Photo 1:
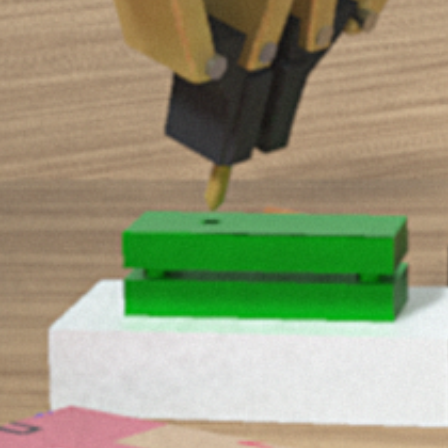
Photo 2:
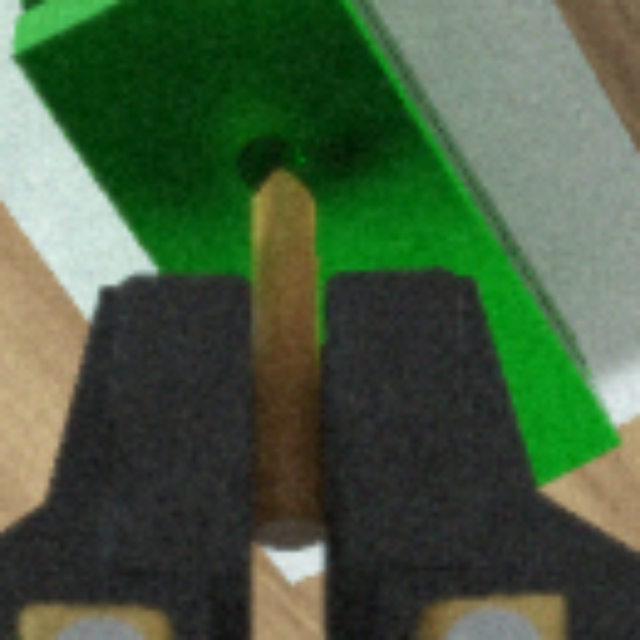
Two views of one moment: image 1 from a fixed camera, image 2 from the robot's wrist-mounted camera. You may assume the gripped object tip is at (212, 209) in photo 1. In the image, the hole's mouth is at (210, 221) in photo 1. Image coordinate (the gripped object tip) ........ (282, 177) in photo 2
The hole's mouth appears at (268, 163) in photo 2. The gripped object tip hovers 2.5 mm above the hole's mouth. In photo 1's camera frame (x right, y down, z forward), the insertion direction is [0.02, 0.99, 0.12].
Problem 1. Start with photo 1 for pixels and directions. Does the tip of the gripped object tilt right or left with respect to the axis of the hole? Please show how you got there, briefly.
Tip at (212, 209)
10 mm back along its center line: (222, 165)
If it were straight, that would be at (211, 159)
The difference has a component of 11.7 px right
At about 5.05 px/mm, that's 11.7 / 5.05 = 2.3 mm
Its rear end leans asin(2.3 / 10) = 13° that way, so its tip points left
So: left

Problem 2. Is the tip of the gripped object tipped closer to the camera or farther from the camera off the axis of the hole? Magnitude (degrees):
16 deg farther

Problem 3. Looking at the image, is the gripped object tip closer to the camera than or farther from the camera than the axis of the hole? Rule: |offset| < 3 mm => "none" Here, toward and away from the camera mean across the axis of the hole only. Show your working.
Photo 1: tip at (212, 209), hole at (210, 221)
Photo 2: tip at (282, 177), hole at (268, 163)
Let g be the gap along the axis, d the offset away from photo 1's camera, and s the offset to the right in photo 1
s ≈ 0.3 mm
In photo 1 it looks 2.5 mm out along the axis: 0.98 g + 0.19 d = 2.5
In photo 2 it looks 0.8 mm across the axis (right is positive): 0.85 d + 0.52 s = 0.8
Solving: g = 2.4 mm, d = 0.8 mm
So: none
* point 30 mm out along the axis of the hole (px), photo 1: (207, 72)
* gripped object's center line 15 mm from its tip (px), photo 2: (286, 356)
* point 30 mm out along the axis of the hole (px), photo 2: (313, 418)
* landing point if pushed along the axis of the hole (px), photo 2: (279, 160)
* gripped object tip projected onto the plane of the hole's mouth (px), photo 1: (212, 221)
